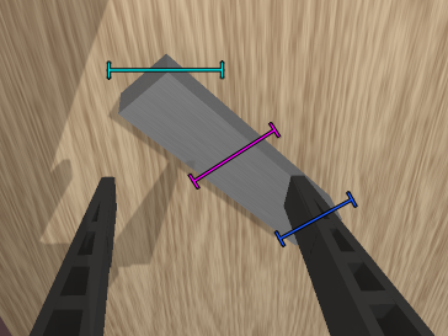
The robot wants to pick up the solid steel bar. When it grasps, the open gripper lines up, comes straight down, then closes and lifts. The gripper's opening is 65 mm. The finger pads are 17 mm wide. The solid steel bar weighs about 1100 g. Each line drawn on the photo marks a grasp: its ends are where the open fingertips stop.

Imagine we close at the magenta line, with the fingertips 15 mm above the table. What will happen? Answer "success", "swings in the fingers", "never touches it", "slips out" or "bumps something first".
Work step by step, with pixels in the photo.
Open fingertips: (193, 181) and (274, 129)
Way in: clear.
The fingers overlap it by 6 mm from their tips.
Width at the pads: 40 mm
Once gripped, the pads press on it head-on.
Weight: about 1100 g
Center of mass: (238, 160), 10 mm horizontally from the middle of where it's gripped
The pads can hold that.
Answer: success
